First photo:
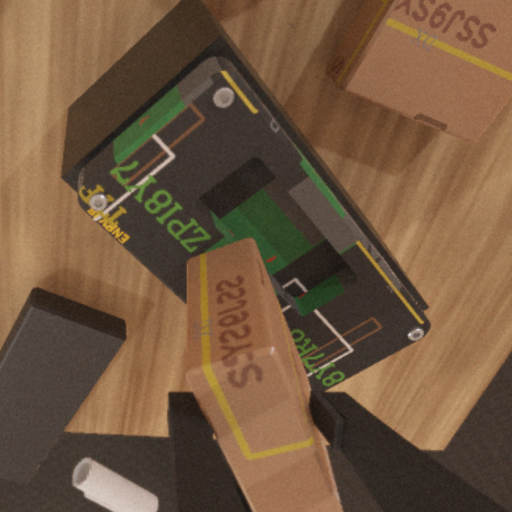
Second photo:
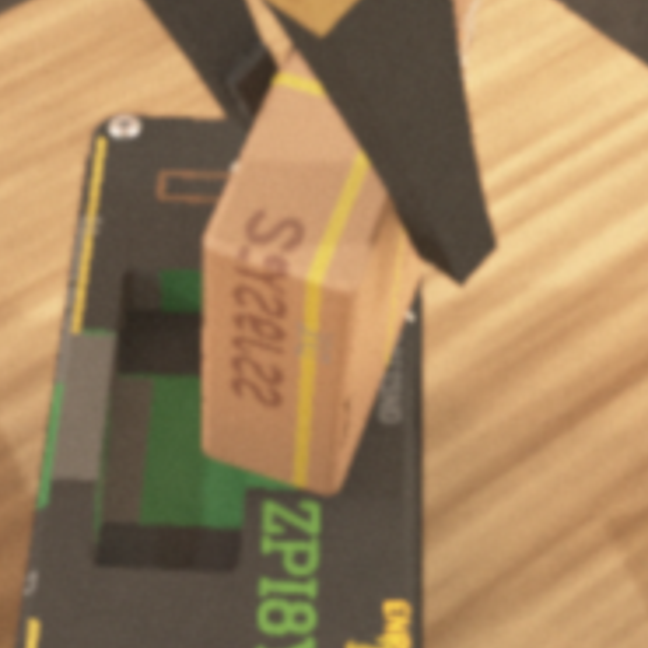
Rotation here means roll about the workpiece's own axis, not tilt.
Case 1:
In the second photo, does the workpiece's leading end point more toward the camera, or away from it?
Away

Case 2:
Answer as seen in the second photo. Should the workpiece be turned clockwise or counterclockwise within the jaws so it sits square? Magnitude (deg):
Clockwise, 26°

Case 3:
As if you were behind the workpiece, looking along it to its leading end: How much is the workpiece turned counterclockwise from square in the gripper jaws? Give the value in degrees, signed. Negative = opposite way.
26

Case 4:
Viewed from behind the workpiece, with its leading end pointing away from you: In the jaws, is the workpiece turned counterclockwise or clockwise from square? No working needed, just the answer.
Counterclockwise

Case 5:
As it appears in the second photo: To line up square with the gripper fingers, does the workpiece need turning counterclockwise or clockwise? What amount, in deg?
Clockwise, 26°
